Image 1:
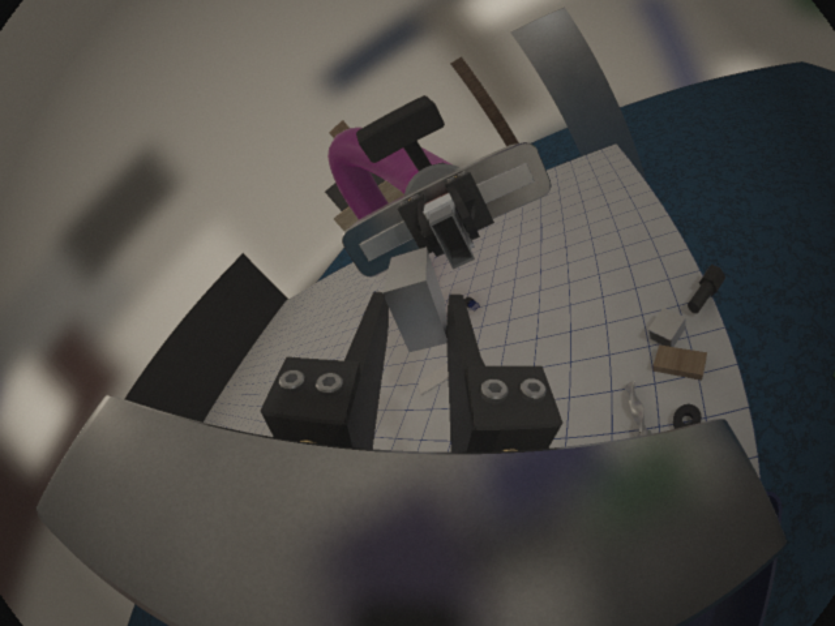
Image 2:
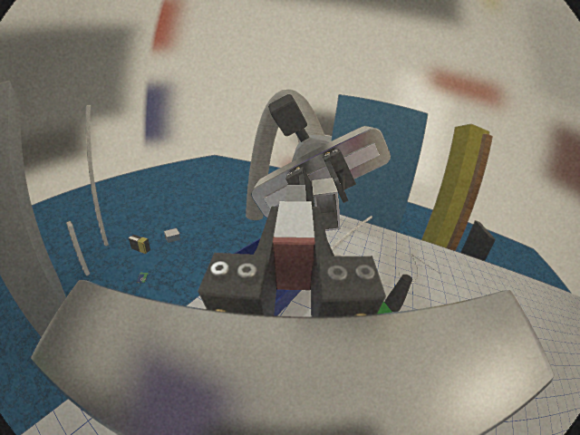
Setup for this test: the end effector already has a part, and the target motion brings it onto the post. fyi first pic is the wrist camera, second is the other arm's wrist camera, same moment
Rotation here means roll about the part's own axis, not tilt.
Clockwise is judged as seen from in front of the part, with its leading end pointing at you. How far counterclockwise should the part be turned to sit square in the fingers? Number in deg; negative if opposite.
19.6
